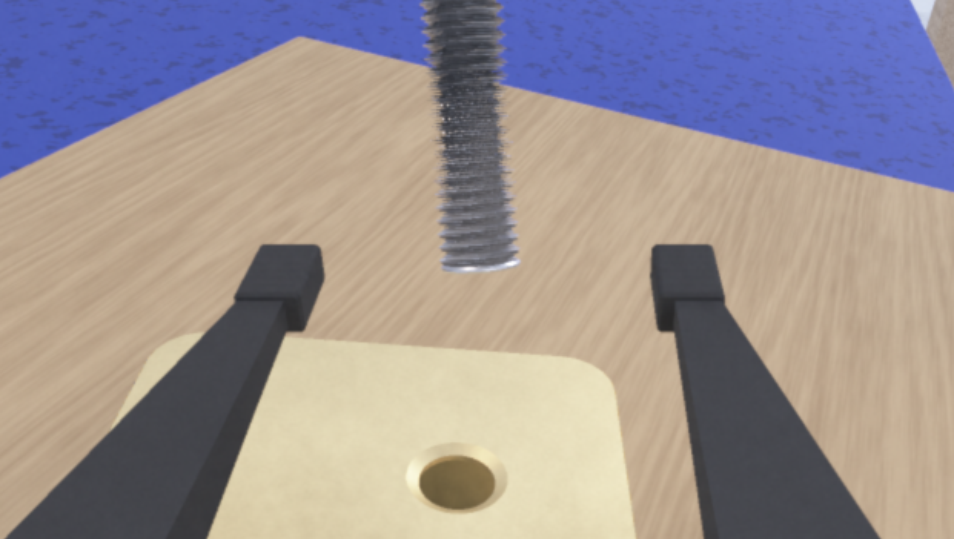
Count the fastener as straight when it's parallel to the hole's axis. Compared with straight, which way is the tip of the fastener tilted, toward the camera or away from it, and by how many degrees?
Toward the camera, 24°

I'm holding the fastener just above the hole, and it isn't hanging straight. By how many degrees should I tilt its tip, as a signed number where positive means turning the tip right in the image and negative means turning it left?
-9°

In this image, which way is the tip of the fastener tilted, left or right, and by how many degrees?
Right, 9 degrees

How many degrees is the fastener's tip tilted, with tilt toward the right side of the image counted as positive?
9°

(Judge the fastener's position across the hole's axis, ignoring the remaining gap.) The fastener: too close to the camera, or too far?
Too close

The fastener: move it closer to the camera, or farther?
Farther
